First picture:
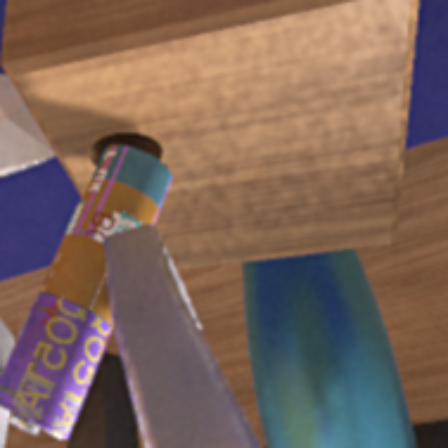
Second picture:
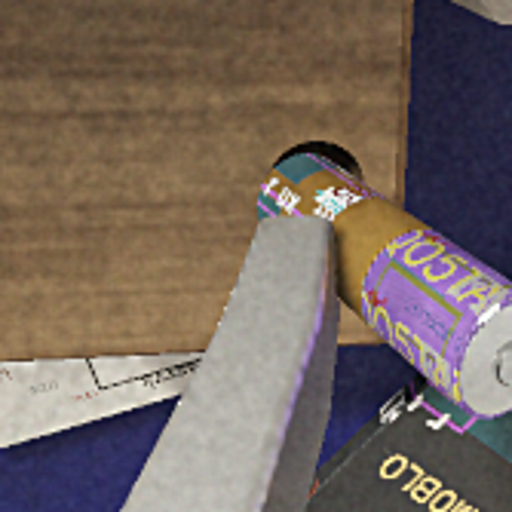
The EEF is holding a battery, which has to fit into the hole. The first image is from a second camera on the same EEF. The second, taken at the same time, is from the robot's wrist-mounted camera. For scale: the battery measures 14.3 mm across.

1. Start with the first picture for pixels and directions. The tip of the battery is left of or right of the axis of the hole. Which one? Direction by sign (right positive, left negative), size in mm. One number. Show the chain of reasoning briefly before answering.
Tip at [138, 163], hole at [125, 154]
Gap along the axis ≈ 3.1 mm
Pushed straight in, it lands at [137, 150]
Its miss has a component of 12.4 px right
Scale that way ≈ 5.06 px/mm
Offset = 12.4 / 5.06 = 2.5 mm
=> 2.5
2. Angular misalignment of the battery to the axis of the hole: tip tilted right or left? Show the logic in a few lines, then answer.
Tip at [138, 163]
50 mm back along its center line: [26, 420]
If it were straight, that would be at [156, 444]
The difference has a component of 132.9 px left
At about 6.35 px/mm, that's 132.9 / 6.35 = 20.9 mm
Its rear end leans asin(20.9 / 50) = 25° that way, so its tip points right
=> right
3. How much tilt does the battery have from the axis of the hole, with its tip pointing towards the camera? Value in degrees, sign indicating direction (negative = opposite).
10
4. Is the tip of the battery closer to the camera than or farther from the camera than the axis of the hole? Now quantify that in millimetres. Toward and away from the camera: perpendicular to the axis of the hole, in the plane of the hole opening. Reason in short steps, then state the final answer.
The first picture: tip at [138, 163], hole at [125, 154]
The second picture: tip at [299, 197], hole at [315, 184]
Let g be the gap along the axis, d the offset away from the first picture's camera, and s the offset to the right in the first picture
s ≈ 2.4 mm
In the first picture it looks 1.9 mm out along the axis: 0.82 g + 0.57 d - 0.01 s = 1.9
In the second picture it looks 1.7 mm out along the axis: 0.45 g - 0.86 d - 0.26 s = 1.7
Solving: g = 3.1 mm, d = -1.1 mm
=> 1.1 mm closer
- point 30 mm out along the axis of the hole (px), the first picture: [132, 298]
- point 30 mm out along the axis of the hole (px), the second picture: [322, 293]
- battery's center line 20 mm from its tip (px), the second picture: [366, 249]
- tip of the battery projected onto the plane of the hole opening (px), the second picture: [298, 188]
